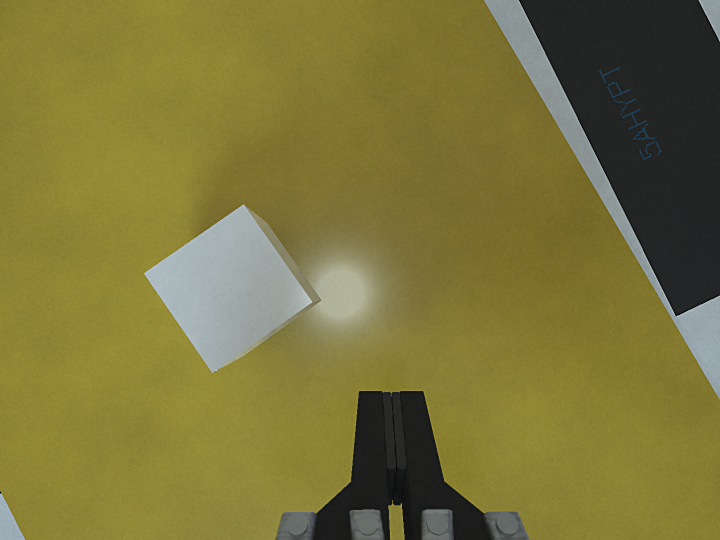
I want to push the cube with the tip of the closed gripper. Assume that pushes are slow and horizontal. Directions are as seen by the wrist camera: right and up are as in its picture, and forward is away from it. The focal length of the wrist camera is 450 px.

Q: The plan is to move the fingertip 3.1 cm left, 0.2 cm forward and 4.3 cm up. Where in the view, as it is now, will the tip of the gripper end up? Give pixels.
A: [285, 265]

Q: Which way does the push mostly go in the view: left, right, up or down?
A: up

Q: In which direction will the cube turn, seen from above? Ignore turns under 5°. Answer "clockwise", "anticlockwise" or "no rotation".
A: anticlockwise

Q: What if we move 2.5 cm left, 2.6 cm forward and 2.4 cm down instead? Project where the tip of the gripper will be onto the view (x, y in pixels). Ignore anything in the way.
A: [314, 457]

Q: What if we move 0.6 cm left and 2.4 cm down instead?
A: [368, 492]
